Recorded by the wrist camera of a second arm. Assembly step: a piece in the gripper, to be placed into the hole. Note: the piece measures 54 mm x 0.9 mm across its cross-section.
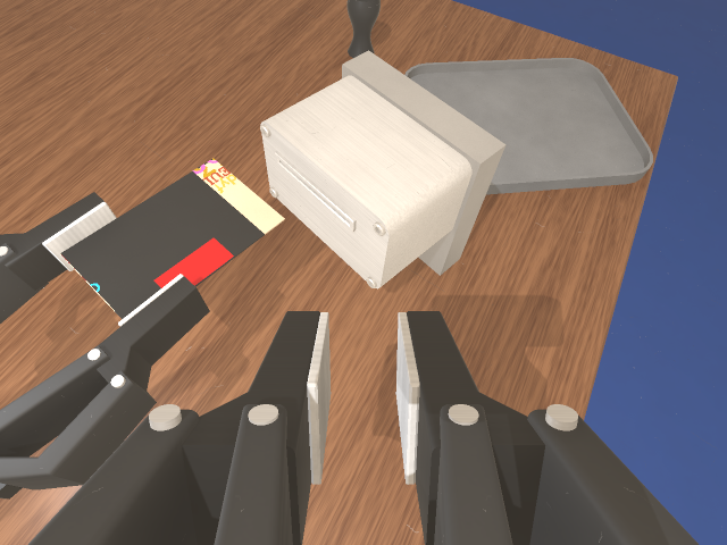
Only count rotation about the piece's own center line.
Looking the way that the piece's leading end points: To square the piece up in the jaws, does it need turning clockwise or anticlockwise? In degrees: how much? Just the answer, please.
4° anticlockwise
